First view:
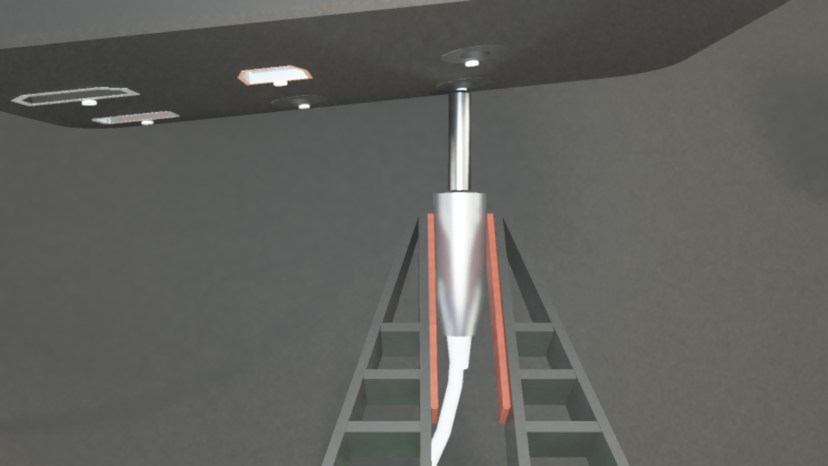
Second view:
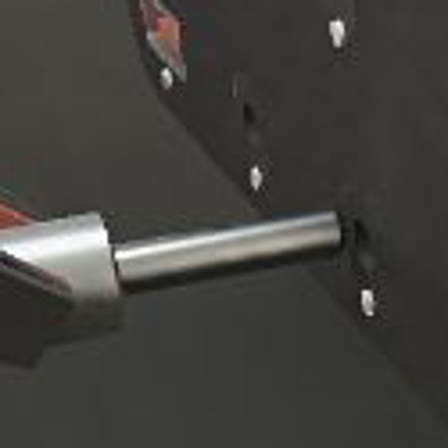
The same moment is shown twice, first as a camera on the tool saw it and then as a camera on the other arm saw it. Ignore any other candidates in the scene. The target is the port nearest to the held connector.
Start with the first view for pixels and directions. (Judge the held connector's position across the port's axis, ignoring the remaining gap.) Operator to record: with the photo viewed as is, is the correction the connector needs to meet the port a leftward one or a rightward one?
Rightward
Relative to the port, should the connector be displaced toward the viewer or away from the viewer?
Away from the viewer
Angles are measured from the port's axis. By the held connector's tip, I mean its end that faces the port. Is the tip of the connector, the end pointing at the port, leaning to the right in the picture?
Yes
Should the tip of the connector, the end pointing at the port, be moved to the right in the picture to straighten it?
No
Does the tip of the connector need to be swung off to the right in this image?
No.
